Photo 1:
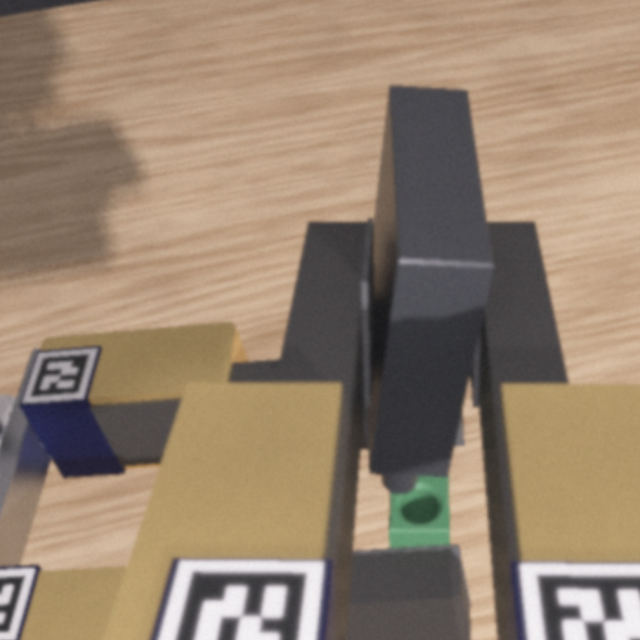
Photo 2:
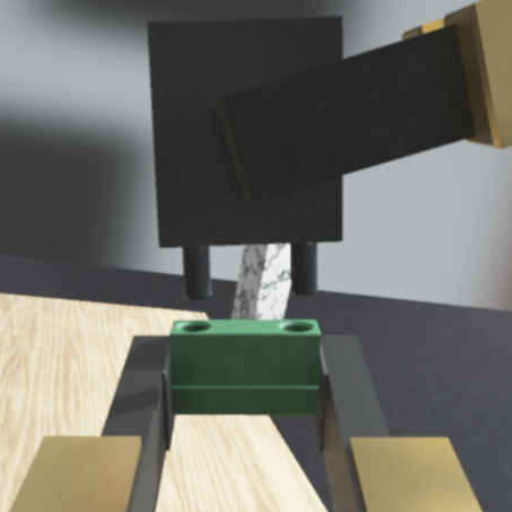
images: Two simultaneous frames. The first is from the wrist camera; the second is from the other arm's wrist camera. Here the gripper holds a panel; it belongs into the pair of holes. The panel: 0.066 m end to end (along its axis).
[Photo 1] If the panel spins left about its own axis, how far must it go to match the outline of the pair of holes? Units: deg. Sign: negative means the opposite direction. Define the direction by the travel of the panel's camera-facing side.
3
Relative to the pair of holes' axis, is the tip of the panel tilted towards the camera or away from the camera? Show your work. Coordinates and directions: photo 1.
If it were straight, the panel would be seen about 37° from end-on
It's seen about 38° from end-on
Its tail end leans 38 - 37 = 1° away from the camera, so its tip points towards the camera
Answer: towards
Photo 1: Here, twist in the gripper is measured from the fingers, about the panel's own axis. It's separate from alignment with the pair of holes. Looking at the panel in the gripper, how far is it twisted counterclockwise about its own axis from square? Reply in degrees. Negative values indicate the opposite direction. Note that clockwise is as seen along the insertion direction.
3
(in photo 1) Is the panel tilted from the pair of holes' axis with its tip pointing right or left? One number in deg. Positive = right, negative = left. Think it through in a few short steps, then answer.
Tip at [396, 423]
50 mm back along its center line: [425, 240]
If it were straight, that would be at [391, 245]
The difference has a component of 33.8 px right
At about 5.84 px/mm, that's 33.8 / 5.84 = 5.8 mm
Its tail end leans asin(5.8 / 50) = 7° that way, so its tip points left
Answer: -7
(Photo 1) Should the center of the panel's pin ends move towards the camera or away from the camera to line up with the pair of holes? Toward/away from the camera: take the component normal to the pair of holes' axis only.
away
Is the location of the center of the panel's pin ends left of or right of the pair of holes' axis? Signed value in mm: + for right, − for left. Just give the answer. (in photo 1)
-4.7
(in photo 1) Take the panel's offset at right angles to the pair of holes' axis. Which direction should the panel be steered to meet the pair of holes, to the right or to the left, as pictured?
It should be steered to the right.
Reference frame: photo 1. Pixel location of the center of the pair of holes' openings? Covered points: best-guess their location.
[419, 445]
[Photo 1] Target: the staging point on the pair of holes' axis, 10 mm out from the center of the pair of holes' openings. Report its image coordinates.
[419, 416]
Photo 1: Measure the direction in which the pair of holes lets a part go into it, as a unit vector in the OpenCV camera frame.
[0.02, 0.74, 0.67]
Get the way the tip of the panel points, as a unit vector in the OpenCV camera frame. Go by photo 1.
[-0.09, 0.75, 0.65]
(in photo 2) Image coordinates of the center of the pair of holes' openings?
[244, 326]
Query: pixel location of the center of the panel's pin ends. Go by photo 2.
[251, 295]
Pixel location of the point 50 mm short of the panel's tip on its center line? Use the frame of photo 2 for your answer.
[245, 95]
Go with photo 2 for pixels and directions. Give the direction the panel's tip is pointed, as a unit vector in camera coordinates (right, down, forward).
[0.03, 0.98, 0.18]
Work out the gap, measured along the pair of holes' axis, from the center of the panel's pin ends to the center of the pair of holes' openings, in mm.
10.0 mm
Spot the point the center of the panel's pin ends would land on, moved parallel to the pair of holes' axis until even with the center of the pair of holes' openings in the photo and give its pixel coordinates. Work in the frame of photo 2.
[251, 332]
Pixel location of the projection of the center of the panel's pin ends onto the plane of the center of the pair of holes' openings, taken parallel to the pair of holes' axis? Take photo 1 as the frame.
[397, 452]
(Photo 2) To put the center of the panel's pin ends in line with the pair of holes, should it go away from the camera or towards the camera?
away
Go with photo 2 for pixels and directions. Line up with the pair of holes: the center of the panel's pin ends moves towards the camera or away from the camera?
away
